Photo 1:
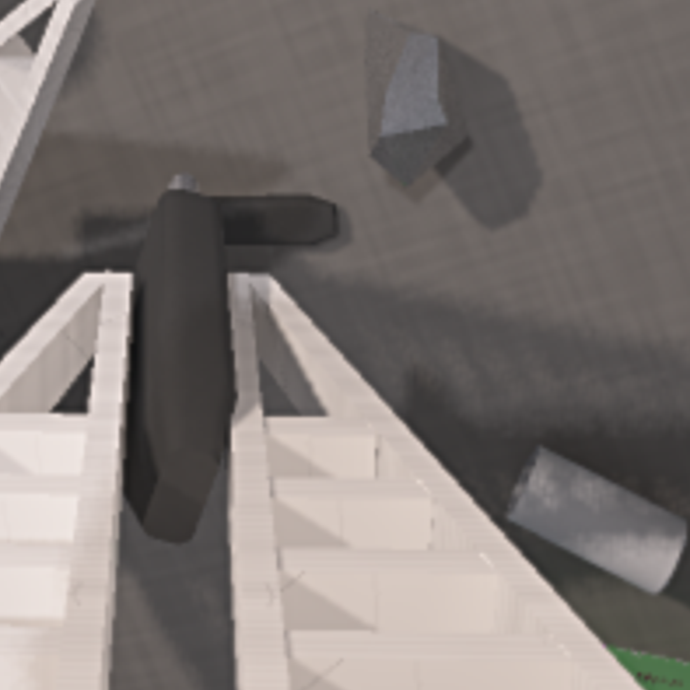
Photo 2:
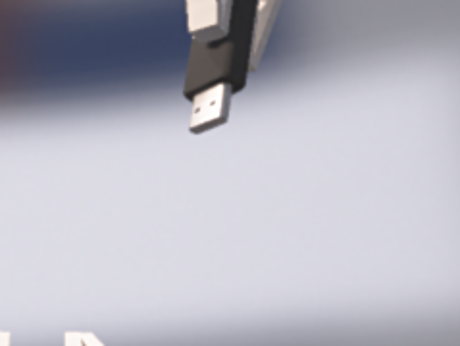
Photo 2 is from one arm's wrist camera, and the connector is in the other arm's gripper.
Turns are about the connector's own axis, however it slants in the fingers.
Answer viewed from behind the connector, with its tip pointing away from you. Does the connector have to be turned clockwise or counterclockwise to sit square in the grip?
counterclockwise
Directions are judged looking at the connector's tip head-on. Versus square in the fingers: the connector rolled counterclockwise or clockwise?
counterclockwise
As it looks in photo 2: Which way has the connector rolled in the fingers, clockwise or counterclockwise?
counterclockwise
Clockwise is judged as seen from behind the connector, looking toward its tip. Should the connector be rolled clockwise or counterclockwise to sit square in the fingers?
counterclockwise
